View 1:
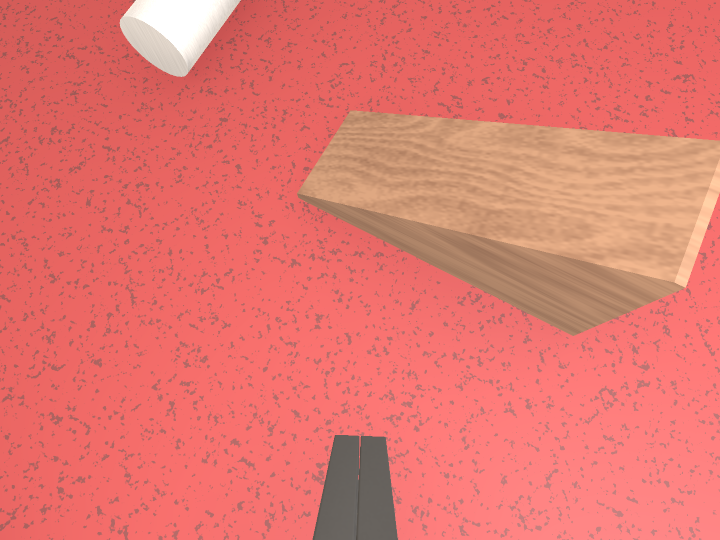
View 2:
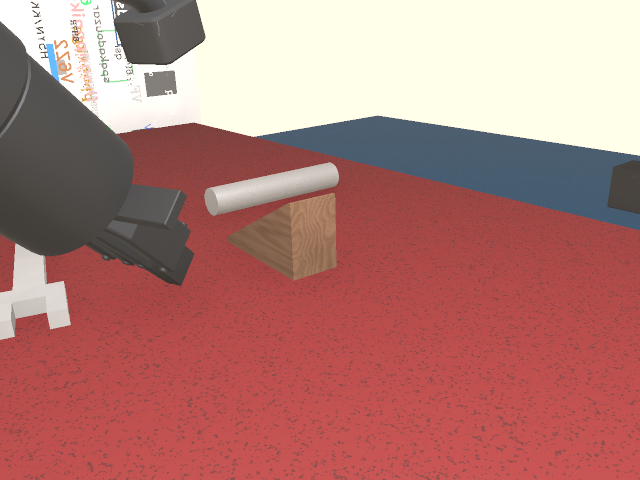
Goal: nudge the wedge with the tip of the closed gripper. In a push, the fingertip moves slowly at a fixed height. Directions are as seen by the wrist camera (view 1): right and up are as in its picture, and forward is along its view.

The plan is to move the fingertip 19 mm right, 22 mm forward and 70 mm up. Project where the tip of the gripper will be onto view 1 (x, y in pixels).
[430, 175]

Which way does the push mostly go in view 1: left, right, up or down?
up

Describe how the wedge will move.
It slides, and turns clockwise by about 25° (seen from above).

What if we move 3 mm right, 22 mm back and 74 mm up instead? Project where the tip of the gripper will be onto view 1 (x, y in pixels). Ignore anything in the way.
[376, 102]

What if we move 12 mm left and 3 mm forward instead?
[308, 463]
